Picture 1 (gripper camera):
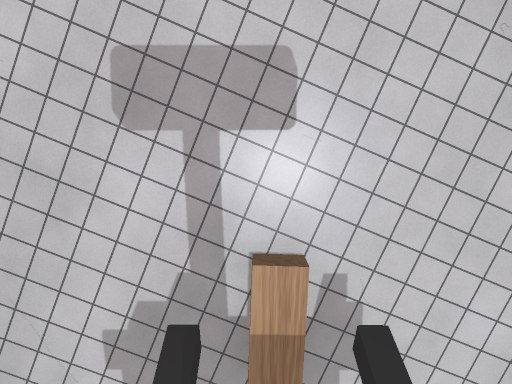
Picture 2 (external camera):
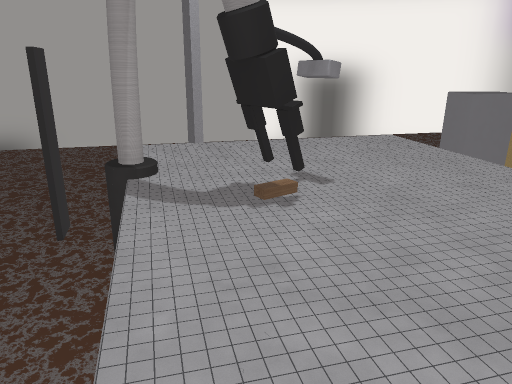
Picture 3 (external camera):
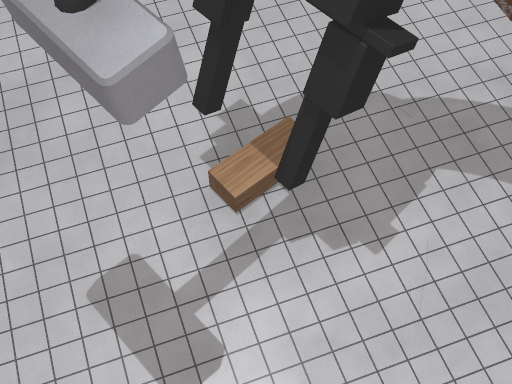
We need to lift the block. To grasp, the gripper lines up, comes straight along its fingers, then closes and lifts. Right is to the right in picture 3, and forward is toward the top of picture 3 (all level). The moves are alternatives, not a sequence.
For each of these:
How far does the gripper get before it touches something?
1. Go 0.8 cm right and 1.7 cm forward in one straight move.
All the way
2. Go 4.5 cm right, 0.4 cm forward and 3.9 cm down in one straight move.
About 3.7 cm
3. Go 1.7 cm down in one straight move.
All the way
